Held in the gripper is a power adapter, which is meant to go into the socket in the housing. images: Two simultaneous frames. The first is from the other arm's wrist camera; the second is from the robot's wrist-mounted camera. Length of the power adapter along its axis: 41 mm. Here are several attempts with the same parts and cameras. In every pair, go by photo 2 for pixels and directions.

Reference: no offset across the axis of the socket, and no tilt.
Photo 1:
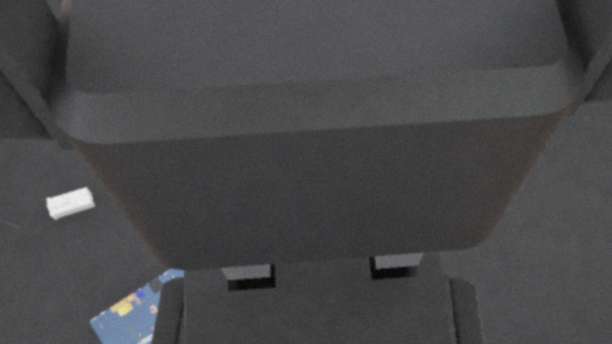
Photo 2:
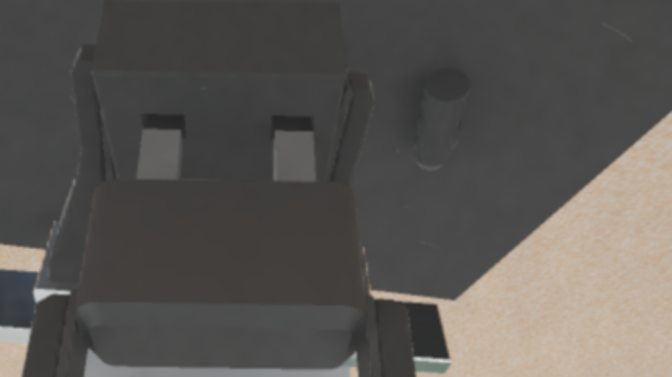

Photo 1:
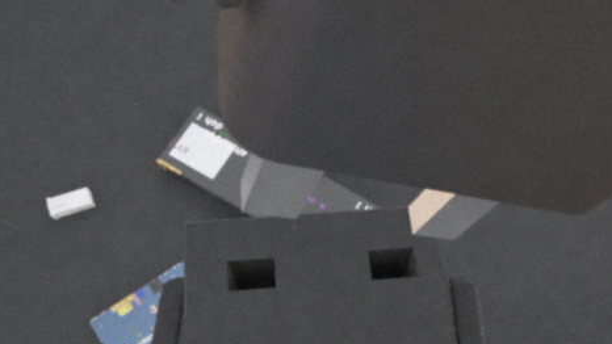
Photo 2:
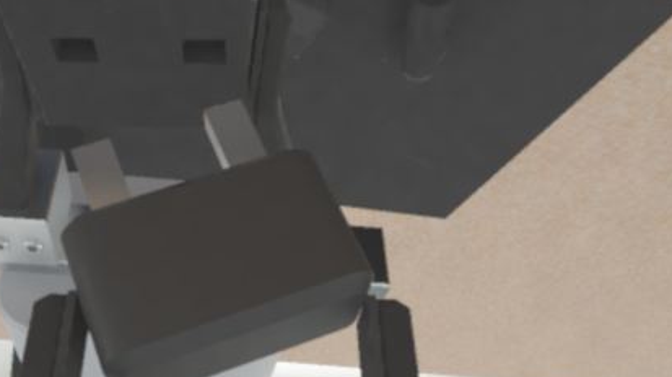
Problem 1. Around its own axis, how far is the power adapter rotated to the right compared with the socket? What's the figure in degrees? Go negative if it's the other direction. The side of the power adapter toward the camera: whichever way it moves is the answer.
0

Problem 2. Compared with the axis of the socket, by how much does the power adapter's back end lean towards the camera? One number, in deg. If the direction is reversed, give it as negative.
5
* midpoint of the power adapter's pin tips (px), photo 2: (157, 130)

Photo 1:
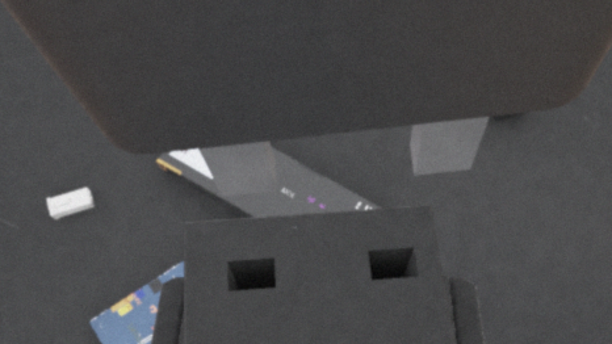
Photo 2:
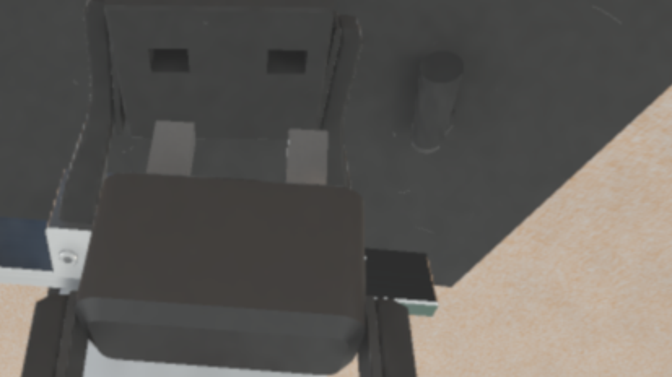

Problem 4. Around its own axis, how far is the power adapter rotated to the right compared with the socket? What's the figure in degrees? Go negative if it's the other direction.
0

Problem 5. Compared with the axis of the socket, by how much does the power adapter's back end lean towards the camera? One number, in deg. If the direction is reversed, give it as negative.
-2
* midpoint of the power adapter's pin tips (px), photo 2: (241, 132)
